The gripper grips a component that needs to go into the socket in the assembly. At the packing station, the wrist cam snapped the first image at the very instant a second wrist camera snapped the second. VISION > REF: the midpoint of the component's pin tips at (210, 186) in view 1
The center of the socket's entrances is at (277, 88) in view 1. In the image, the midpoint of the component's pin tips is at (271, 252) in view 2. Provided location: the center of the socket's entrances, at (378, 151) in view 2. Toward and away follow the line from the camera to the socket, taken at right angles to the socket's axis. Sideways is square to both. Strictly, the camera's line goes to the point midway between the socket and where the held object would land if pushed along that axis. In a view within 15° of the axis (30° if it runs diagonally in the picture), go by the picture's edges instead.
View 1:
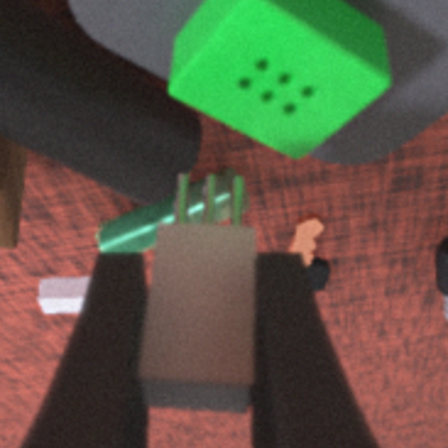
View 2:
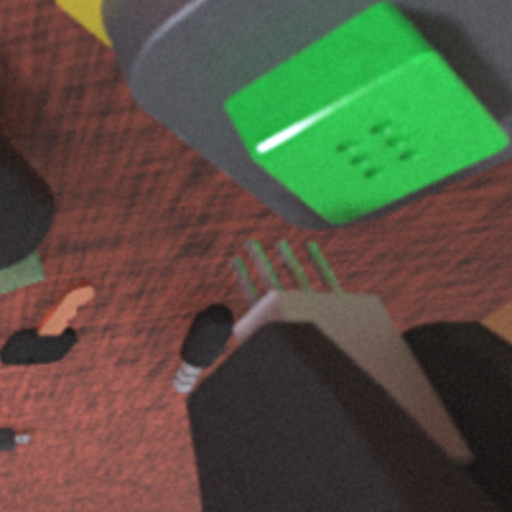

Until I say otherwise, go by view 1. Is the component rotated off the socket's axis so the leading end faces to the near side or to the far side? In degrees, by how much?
0.0°

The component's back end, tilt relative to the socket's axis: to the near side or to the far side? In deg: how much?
0.0°
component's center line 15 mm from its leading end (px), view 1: (203, 285)
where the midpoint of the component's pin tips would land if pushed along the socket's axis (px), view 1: (213, 150)

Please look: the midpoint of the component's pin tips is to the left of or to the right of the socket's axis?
left

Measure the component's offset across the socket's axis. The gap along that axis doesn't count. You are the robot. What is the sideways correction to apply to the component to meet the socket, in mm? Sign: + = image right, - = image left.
+8 mm
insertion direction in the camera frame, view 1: [0.07, -0.80, 0.60]
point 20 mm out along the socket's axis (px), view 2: (475, 288)

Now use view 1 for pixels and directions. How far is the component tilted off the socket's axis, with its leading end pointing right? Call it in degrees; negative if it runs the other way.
0.0

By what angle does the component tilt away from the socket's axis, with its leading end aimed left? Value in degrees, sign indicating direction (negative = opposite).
0.0
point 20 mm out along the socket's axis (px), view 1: (278, 220)

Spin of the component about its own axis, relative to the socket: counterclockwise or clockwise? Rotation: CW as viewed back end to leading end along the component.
counterclockwise

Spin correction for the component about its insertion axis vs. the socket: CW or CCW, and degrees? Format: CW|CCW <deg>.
CW 33.0

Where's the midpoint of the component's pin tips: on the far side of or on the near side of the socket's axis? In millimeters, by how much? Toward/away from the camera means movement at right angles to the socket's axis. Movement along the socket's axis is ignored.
12 mm to the far side

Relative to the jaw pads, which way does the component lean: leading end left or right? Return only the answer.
right
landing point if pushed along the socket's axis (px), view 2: (252, 215)
